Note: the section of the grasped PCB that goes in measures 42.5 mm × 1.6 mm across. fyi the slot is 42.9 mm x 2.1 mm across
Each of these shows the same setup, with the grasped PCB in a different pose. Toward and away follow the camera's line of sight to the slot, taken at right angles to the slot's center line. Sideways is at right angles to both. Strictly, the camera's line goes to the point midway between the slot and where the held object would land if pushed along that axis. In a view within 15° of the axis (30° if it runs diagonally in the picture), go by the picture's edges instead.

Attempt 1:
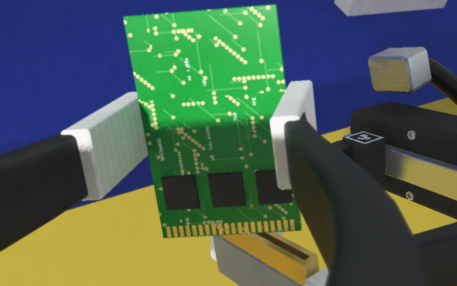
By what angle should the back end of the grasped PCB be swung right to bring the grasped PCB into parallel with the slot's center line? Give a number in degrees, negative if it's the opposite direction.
0

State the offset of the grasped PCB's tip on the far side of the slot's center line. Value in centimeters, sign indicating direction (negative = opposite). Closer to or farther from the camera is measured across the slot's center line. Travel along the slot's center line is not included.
-0.2

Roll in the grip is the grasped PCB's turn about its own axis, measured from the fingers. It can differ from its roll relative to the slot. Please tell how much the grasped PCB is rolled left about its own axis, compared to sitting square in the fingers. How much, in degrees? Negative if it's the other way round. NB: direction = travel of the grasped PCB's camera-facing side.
0

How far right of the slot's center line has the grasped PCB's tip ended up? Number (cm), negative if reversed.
-0.8

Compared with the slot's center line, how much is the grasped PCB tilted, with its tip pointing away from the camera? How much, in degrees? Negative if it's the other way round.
-1

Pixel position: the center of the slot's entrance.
(258, 231)

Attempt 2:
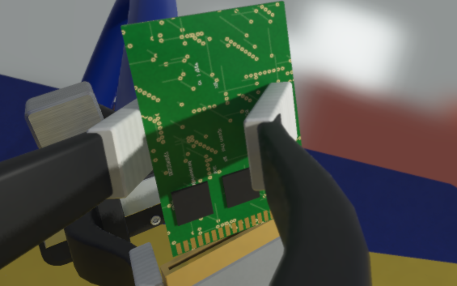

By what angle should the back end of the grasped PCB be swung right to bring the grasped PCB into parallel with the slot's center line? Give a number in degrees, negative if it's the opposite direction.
0

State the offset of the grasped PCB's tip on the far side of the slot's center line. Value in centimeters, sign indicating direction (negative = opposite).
-0.1

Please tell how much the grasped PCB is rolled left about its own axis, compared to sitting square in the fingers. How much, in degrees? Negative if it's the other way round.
-28

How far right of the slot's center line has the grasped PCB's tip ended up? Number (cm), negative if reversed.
0.2

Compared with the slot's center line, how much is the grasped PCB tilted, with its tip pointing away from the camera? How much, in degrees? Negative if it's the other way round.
2

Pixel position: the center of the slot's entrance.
(238, 231)

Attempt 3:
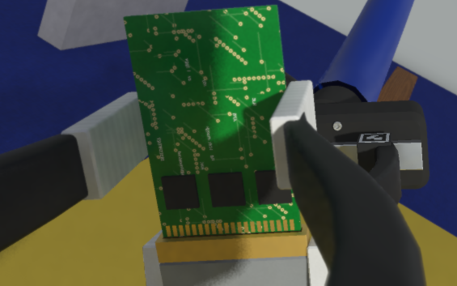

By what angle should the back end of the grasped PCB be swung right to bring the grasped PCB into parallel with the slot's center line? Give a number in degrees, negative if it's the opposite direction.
0

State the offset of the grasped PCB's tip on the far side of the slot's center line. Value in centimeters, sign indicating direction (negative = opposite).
0.0

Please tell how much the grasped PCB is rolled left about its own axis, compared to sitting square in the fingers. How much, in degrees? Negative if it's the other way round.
0

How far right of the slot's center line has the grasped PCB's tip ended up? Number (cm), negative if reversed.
0.0

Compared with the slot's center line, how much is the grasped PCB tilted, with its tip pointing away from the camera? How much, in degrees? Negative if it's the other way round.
0

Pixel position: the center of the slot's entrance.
(232, 233)

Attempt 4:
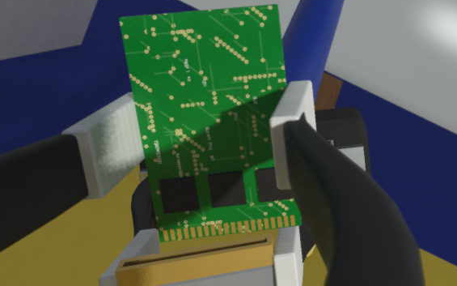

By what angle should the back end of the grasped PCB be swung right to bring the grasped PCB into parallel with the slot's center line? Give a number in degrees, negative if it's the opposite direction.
0

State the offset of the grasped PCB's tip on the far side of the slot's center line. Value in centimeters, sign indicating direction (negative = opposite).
-0.4

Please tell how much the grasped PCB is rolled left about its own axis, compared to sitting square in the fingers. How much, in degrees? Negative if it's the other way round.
-6

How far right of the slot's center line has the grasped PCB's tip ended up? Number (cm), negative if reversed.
1.1

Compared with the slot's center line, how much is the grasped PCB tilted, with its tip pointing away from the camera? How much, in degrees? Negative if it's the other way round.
0

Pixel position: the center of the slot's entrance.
(197, 252)

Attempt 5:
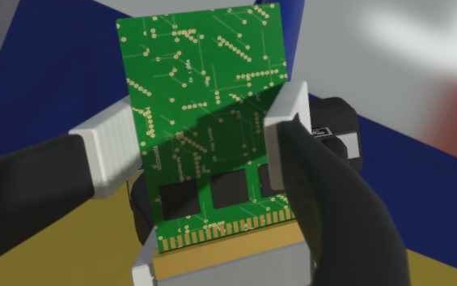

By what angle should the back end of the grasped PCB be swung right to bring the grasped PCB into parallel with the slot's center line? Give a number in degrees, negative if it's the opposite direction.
0

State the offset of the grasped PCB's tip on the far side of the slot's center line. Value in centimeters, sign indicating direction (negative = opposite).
0.0

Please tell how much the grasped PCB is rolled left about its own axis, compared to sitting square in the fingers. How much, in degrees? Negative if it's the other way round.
-19

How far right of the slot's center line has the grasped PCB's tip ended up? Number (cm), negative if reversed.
0.0

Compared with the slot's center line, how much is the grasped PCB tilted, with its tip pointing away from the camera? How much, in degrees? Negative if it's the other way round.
0

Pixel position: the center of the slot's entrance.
(234, 232)

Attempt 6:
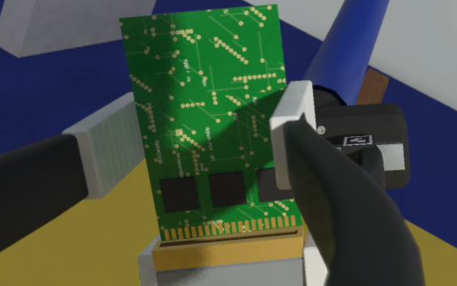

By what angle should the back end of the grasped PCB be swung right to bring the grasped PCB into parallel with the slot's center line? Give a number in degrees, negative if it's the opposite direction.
0

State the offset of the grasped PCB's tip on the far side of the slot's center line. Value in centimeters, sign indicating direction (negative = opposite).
-0.3

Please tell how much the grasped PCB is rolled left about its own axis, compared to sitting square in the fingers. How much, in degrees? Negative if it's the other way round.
-6

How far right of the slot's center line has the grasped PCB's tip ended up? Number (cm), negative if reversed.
0.1

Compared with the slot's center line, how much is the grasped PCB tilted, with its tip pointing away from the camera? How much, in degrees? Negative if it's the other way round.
0

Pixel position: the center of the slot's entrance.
(229, 238)
